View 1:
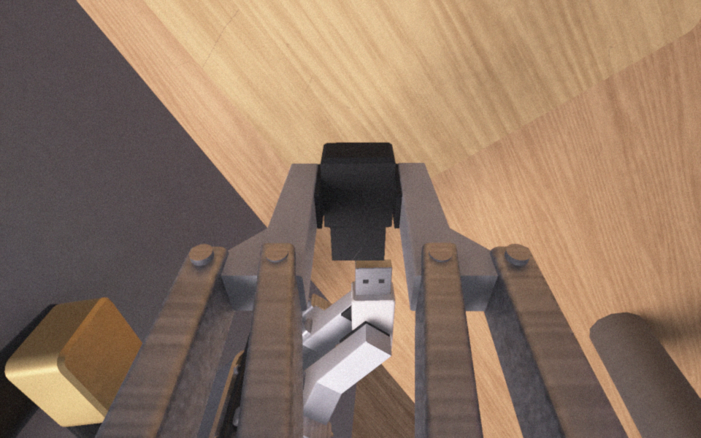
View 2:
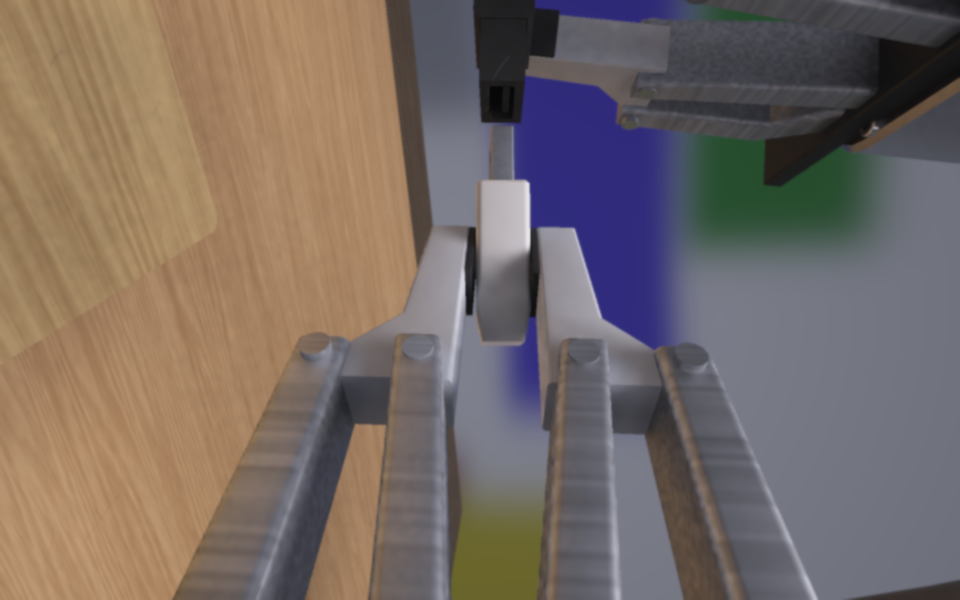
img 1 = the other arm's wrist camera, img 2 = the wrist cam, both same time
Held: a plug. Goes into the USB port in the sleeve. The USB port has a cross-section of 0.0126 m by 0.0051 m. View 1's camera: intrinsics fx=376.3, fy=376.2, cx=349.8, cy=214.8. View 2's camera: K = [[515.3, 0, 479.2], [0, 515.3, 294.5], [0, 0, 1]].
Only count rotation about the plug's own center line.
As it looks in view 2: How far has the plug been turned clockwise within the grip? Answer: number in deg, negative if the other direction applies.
2
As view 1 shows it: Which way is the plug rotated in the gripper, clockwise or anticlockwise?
anticlockwise
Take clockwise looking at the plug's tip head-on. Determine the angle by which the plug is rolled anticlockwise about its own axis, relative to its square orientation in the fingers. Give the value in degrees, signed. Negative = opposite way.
2
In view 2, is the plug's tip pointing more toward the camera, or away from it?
away
